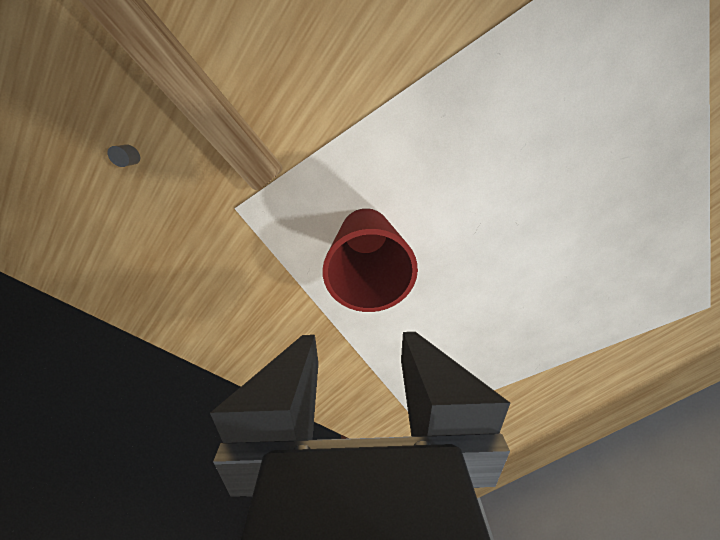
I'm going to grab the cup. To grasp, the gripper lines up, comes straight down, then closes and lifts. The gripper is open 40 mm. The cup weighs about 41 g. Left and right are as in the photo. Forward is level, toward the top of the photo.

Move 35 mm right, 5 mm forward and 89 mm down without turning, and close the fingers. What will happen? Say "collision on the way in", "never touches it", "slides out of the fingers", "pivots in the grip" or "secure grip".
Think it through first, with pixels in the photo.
Open fingertips: (377, 256) and (431, 254)
Their height above the table: 44 mm
Way in: clear.
The fingers overlap it by 29 mm from their tips.
Width at the pads: 10 mm
Once gripped, the pads press on it about 20° from head-on.
Weight: about 41 g
Center of mass: (367, 249), 27 mm horizontally from the middle of where it's gripped
The pads can hold that.
Answer: secure grip
